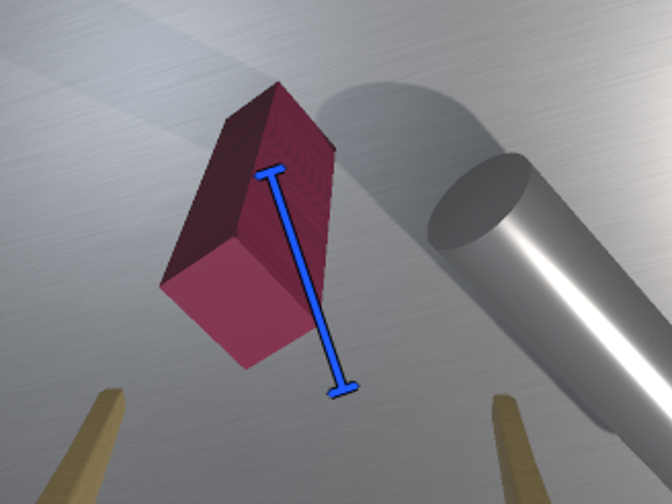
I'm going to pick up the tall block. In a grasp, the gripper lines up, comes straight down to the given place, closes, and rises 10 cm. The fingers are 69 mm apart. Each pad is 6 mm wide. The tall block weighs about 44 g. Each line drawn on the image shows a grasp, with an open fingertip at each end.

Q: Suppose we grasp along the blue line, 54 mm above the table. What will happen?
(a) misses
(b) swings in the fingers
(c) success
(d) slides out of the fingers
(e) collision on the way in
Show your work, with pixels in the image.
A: Open fingertips: [270, 172] and [343, 389]
Way in: a finger hits the tall block at [236, 237].
Answer: e
